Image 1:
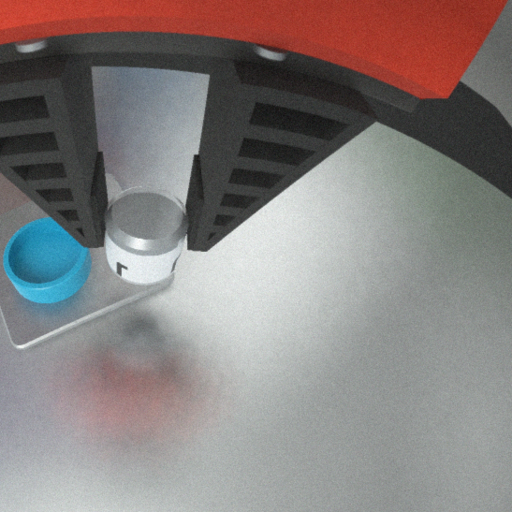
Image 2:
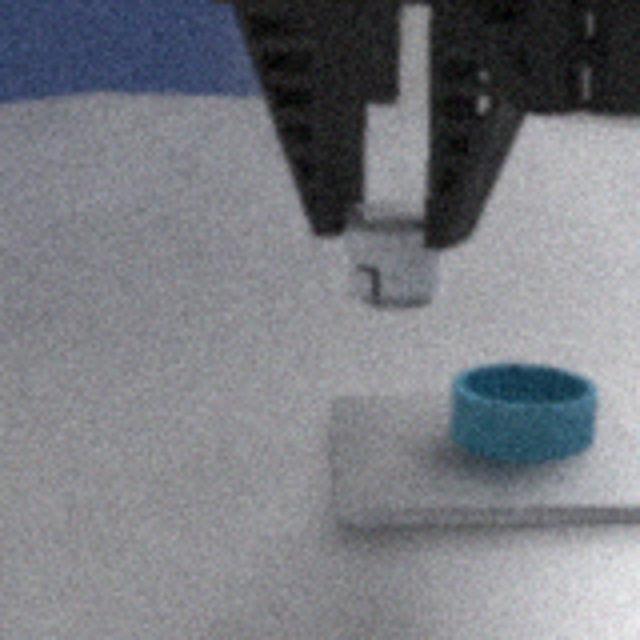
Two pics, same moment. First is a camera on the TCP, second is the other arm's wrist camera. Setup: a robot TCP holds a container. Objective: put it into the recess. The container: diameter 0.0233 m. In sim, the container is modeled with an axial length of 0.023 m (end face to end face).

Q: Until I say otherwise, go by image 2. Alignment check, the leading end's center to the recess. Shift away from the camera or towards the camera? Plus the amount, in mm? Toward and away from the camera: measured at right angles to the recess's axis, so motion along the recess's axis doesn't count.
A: 23.6 mm towards
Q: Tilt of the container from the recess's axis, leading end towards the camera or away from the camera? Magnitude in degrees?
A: 1 deg towards
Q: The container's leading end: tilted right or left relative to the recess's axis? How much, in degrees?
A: 3 deg right
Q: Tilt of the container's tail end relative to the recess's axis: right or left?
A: left
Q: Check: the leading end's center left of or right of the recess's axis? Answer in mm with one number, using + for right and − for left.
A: -31.5
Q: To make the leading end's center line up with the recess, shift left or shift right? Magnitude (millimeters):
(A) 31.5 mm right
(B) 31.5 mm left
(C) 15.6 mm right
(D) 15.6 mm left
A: A
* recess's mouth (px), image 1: [44, 250]
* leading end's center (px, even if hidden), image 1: [142, 256]
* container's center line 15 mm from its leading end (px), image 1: [145, 229]
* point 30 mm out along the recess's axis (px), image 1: [22, 199]
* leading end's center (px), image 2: [395, 300]
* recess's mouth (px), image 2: [525, 384]
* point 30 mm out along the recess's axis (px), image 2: [533, 256]
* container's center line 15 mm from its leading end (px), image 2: [394, 240]
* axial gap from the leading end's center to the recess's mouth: 12.4 mm
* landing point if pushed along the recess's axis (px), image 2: [394, 349]
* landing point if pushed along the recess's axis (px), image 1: [142, 275]
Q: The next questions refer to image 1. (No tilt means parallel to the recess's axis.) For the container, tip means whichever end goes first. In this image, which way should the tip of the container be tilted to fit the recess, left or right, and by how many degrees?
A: Right, 3 degrees
